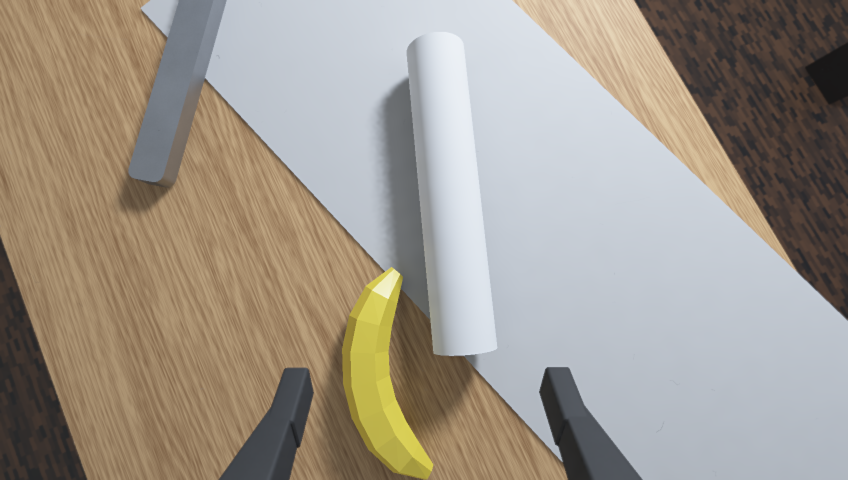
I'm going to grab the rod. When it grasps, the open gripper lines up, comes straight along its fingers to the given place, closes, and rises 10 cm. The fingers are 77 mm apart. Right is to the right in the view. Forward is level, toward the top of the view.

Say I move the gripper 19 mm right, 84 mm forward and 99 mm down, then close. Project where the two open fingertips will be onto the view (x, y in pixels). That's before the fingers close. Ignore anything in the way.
(390, 202) and (515, 203)

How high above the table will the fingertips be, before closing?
50 mm

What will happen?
The fingers miss it, and close on air.

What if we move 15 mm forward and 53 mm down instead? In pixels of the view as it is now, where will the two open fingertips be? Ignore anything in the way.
(342, 322) and (504, 322)

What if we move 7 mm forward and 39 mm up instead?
(270, 385) and (591, 384)

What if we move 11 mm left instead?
(278, 380) and (509, 379)

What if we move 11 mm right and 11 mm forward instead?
(346, 345) and (572, 345)

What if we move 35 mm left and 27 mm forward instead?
(210, 299) and (436, 299)

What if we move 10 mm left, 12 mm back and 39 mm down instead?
(311, 389) and (490, 388)

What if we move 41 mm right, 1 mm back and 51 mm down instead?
(429, 358) and (593, 357)
